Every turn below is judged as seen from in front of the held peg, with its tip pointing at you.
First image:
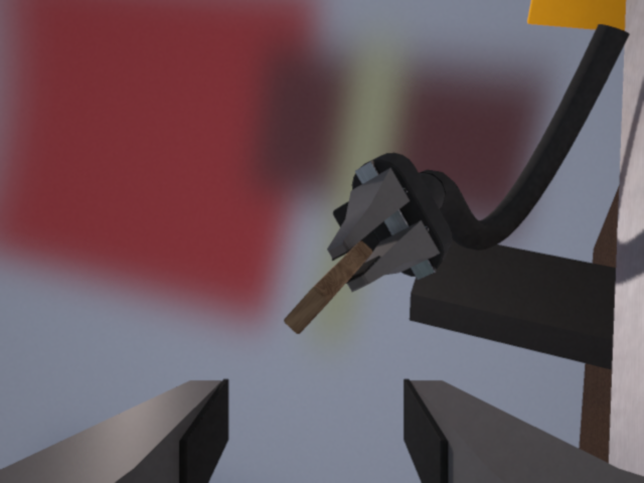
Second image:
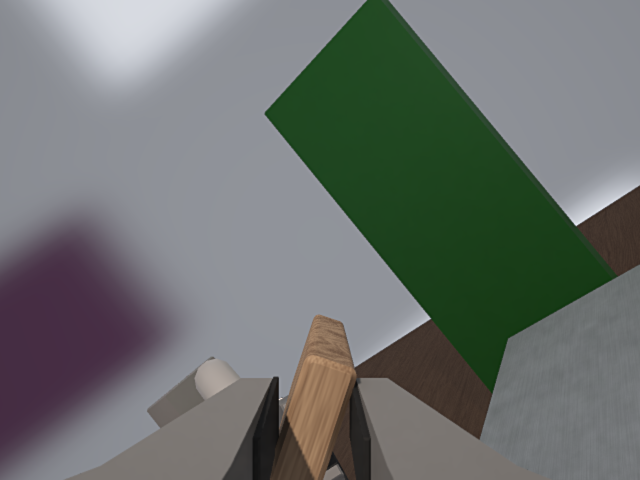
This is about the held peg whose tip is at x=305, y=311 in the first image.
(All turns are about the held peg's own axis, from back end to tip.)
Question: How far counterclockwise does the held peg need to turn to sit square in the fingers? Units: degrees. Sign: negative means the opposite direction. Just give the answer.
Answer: -18
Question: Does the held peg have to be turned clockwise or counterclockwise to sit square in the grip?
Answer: clockwise
